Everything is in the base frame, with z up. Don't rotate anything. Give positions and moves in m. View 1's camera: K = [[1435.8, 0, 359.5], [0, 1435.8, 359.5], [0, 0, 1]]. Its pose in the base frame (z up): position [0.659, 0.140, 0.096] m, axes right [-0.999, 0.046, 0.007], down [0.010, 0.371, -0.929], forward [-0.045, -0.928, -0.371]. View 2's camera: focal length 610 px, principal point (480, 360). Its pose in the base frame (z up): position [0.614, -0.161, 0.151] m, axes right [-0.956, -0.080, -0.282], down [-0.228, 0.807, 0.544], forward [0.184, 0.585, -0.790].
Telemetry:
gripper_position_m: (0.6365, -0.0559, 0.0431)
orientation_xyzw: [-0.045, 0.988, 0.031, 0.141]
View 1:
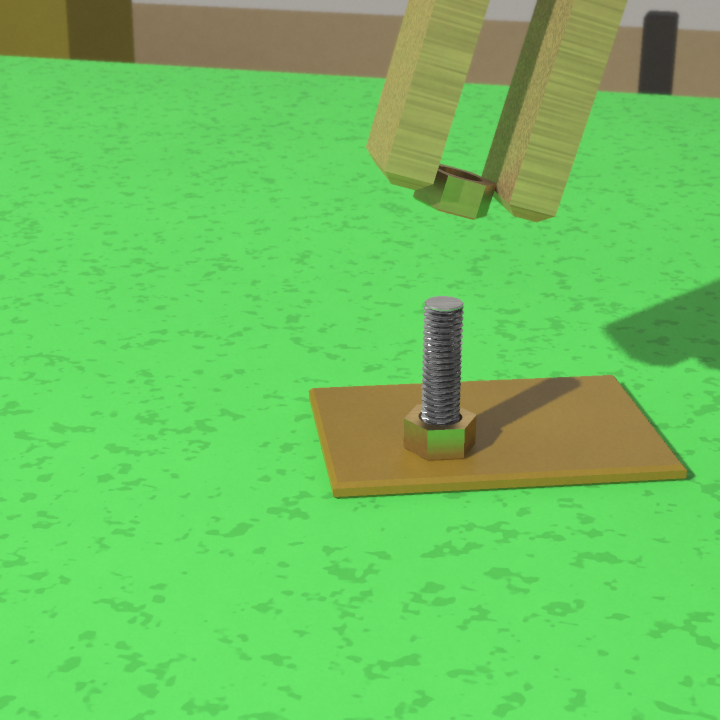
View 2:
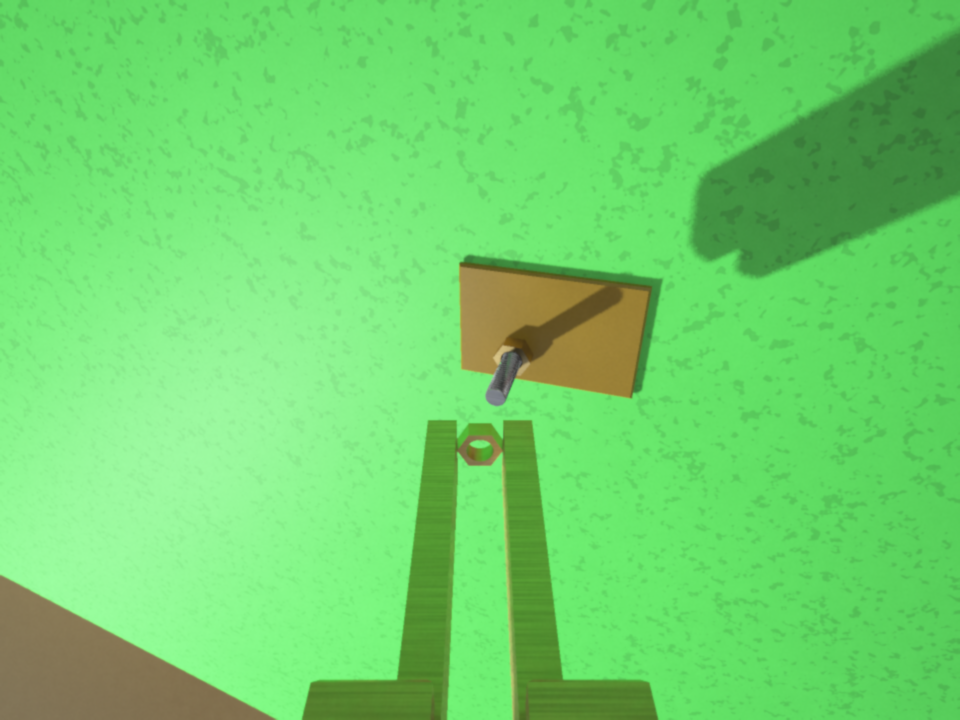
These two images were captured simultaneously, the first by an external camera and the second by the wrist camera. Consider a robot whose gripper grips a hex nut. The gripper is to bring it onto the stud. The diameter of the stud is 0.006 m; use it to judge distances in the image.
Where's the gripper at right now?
(0.6365, -0.0559, 0.0431)
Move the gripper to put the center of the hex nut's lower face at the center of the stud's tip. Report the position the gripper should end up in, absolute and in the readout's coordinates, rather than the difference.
(0.6367, -0.0574, 0.0285)
